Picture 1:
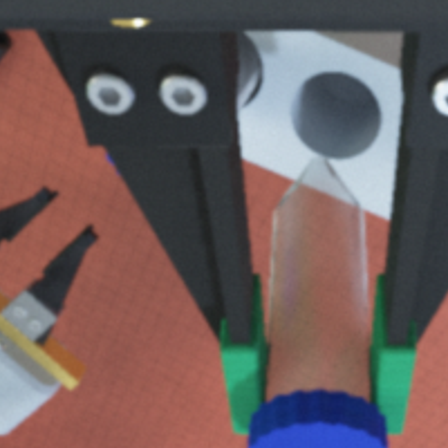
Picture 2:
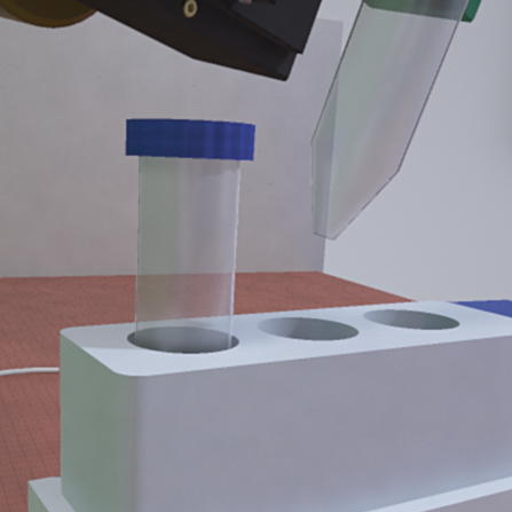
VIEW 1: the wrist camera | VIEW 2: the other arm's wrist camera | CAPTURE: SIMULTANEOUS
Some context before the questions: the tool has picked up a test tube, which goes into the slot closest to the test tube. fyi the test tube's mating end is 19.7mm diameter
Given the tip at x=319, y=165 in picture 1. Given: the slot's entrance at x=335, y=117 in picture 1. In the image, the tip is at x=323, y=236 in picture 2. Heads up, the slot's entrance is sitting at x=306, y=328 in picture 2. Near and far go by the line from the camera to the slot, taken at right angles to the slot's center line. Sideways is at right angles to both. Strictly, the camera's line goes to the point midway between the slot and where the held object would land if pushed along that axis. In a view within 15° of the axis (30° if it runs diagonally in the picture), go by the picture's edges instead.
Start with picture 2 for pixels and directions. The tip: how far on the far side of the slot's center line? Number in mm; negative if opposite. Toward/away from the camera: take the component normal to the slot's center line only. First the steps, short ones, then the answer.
Picture 2: tip at x=323, y=236, slot at x=306, y=328
Picture 1: tip at x=319, y=165, slot at x=335, y=117
Let g be the gap along the axis, d the offset away from picture 2's camera, and s the offset to the right in picture 2
s ≈ 2.0 mm
In picture 2 it looks 20.0 mm out along the axis: 0.98 g + 0.22 d = 20.0
In picture 1 it looks 11.2 mm out along the axis: 0.45 g - 0.73 d + 0.52 s = 11.2
Solving: g = 20.7 mm, d = -1.2 mm
Answer: -1.2
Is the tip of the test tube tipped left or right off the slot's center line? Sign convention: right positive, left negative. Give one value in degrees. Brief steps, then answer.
Tip at x=323, y=236
30 mm back along its center line: x=376, y=98
If it were straight, that would be at x=335, y=90
The difference has a component of 42.5 px right
At about 4.94 px/mm, that's 42.5 / 4.94 = 8.6 mm
Its tail end leans asin(8.6 / 30) = 17° that way, so its tip points left
Answer: -17
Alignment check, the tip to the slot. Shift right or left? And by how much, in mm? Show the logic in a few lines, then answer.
Tip at x=323, y=236, slot at x=306, y=328
Gap along the axis ≈ 20.7 mm
Pushed straight in, it lands at x=315, y=330
Its miss has a component of 9.0 px right
Scale that way ≈ 4.52 px/mm
Offset = 9.0 / 4.52 = 2.0 mm
Answer: 2.0 mm left
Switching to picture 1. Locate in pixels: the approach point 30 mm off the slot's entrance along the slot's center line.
x=310, y=175
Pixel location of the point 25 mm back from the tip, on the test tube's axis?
x=318, y=244
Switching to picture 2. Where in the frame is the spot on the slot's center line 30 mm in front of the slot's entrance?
x=317, y=192
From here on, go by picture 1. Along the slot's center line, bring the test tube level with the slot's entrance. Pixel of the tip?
x=335, y=126
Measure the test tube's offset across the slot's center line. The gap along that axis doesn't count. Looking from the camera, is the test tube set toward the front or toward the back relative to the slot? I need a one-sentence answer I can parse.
It is set toward the back.
